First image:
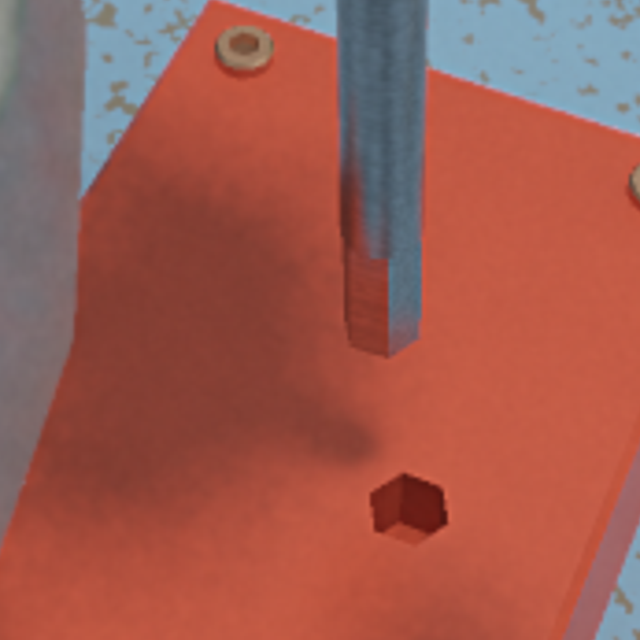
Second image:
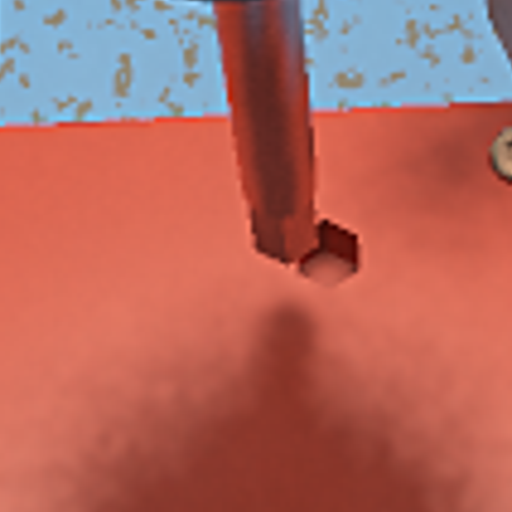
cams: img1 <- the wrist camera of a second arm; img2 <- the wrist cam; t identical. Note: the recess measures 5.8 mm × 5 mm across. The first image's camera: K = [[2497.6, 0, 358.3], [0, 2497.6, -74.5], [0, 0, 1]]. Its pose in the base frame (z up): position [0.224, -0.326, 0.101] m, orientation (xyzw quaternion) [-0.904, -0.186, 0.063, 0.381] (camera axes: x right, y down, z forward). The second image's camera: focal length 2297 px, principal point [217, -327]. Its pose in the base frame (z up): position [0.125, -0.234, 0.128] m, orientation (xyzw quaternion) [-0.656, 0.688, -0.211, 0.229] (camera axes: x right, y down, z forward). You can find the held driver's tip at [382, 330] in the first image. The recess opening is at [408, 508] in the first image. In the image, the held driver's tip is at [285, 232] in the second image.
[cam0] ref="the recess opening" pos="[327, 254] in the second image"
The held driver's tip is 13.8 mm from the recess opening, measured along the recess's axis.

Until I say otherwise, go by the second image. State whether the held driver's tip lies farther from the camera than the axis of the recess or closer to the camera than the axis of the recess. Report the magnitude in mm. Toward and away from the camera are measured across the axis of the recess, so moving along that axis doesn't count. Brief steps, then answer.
The second image: tip at [285, 232], recess at [327, 254]
The first image: tip at [382, 330], recess at [408, 508]
Let g be the gap along the axis, d the offset away from the second image's camera, and s the offset to the right in the second image
s ≈ -3.1 mm
In the second image it looks 1.5 mm out along the axis: 0.38 g + 0.93 d + 0.02 s = 1.5
In the first image it looks 11.0 mm out along the axis: 0.54 g - 0.29 d - 0.79 s = 11.0
Solving: g = 13.7 mm, d = -3.9 mm
So: 3.9 mm closer

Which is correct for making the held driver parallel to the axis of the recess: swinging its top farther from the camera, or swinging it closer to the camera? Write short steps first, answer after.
If it were straight, the held driver would be seen about 23° from end-on
It's seen about 20° from end-on
Its top leans 23 - 20 = 3° closer to the camera, so its tip points farther from the camera
So: farther

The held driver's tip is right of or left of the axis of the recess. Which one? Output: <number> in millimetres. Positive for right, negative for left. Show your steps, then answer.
Tip at [285, 232], recess at [327, 254]
Gap along the axis ≈ 13.8 mm
Pushed straight in, it lands at [288, 303]
Its miss has a component of 40.2 px left
Scale that way ≈ 12.8 px/mm
Offset = 40.2 / 12.8 = 3.1 mm
So: -3.1
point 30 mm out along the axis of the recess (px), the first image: [430, 228]
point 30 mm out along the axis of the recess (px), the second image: [327, 81]
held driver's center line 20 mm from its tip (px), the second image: [272, 125]
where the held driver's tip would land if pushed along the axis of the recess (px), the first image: [374, 451]
